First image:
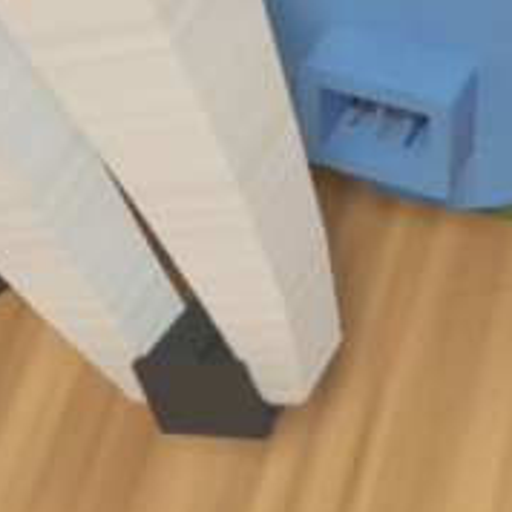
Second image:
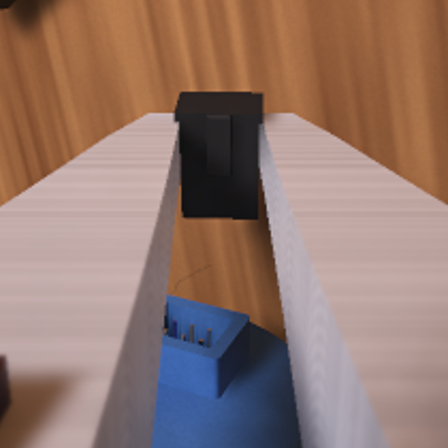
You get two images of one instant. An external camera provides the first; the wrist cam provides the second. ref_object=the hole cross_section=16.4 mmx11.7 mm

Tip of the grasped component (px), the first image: (283, 295)
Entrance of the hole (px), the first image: (374, 133)
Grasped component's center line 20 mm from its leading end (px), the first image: (211, 385)
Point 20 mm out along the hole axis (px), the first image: (313, 230)
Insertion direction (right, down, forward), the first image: [0.44, -0.75, 0.50]
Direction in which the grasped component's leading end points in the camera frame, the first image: [0.49, -0.66, 0.58]
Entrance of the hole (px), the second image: (187, 323)
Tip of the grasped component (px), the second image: (221, 206)
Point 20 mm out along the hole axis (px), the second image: (186, 238)
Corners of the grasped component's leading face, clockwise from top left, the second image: (187, 192), (258, 194), (258, 220), (182, 218)
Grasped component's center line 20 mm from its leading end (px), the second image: (220, 119)
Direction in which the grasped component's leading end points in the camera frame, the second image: [0.01, 0.90, 0.44]
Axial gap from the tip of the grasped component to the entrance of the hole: 2.37 cm
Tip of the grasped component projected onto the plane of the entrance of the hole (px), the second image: (221, 304)
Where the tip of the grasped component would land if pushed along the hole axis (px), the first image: (354, 181)
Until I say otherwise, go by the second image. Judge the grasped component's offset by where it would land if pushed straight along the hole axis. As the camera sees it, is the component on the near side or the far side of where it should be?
the far side
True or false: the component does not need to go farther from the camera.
True
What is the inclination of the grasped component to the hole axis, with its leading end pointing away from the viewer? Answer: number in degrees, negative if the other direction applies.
7
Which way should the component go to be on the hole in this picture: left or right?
left
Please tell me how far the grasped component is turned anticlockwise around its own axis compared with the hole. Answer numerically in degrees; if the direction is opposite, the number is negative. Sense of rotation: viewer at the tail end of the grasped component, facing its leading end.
21
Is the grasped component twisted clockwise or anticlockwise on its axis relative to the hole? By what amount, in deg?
Anticlockwise, 21°
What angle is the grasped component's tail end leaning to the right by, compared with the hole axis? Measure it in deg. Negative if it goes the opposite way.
-1
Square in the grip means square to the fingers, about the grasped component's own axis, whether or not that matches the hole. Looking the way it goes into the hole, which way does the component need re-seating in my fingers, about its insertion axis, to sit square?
Counterclockwise
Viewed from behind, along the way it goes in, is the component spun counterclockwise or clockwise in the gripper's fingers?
clockwise
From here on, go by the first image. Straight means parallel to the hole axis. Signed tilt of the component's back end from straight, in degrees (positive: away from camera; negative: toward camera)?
-5°
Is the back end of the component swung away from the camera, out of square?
No
